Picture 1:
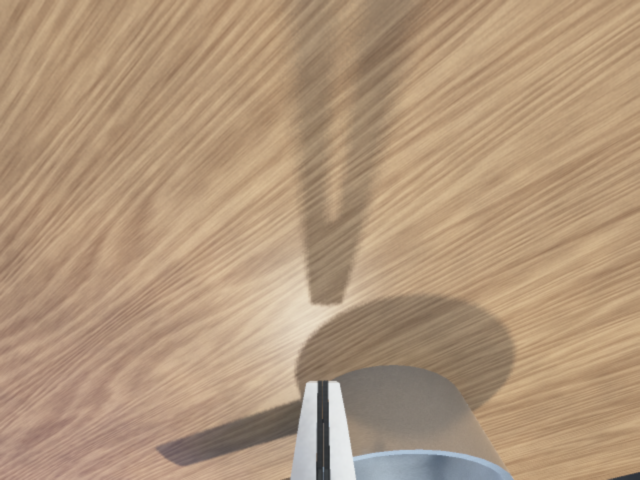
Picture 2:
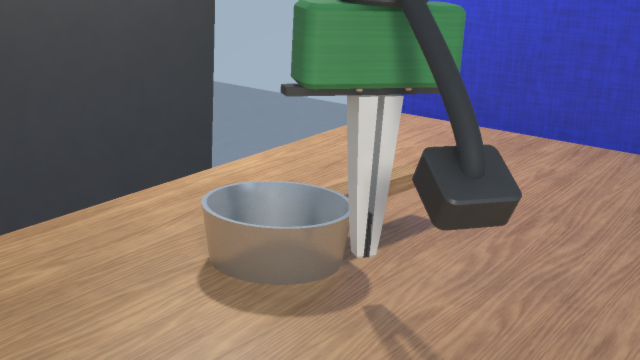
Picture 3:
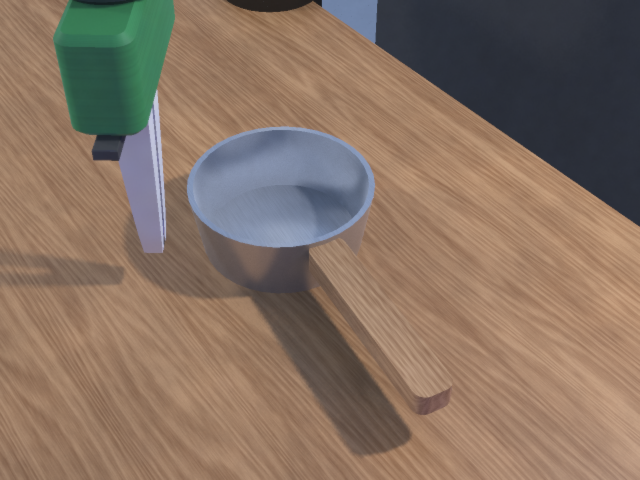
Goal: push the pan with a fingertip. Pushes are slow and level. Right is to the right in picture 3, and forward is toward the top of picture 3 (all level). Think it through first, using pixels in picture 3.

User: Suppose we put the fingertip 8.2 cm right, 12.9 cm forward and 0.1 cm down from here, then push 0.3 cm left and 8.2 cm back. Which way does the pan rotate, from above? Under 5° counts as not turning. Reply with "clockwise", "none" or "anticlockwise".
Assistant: Center of mass: (289, 226)
Path: (300, 117) to (293, 196)
Looking along the push, its line passes 0.1 cm left of the center of mass.
That leaves almost no lever to turn it.
Answer: none
